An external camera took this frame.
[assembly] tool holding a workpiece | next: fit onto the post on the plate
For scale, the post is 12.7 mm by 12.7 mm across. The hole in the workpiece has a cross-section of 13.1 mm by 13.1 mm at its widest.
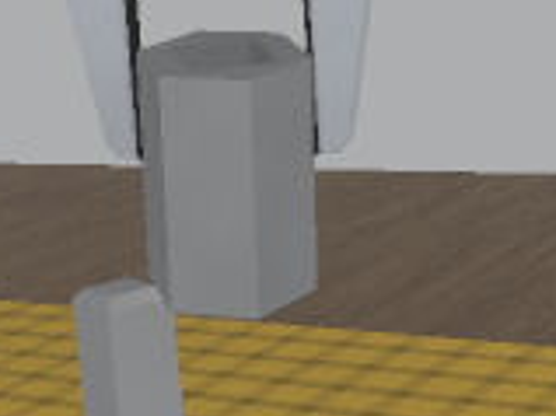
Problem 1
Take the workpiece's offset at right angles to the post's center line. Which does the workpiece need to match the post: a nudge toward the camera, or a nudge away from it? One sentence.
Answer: It needs a nudge away from the camera.
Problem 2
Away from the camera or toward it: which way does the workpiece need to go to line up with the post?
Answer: away
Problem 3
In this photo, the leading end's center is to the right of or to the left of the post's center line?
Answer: right
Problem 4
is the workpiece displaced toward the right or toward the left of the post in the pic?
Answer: toward the right
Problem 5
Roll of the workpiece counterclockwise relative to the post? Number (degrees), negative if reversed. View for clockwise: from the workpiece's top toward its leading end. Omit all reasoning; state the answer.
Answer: -20
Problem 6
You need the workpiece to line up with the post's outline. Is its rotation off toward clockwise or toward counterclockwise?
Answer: It's off toward clockwise.
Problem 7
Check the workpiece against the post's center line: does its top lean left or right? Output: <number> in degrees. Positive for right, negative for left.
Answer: 2
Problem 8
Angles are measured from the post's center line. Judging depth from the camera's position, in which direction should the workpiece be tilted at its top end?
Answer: Away from the camera's position
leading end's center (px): (231, 284)
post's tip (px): (120, 286)
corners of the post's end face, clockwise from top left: (77, 288), (129, 275), (163, 284), (110, 298)
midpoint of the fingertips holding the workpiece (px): (229, 154)
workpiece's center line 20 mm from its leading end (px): (226, 160)
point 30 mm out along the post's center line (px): (101, 110)
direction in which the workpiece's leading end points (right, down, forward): [0.06, 0.95, 0.31]
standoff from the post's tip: 5.1 mm
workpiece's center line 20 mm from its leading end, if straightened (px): (219, 154)
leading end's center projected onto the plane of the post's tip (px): (234, 317)
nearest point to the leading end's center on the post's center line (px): (117, 257)
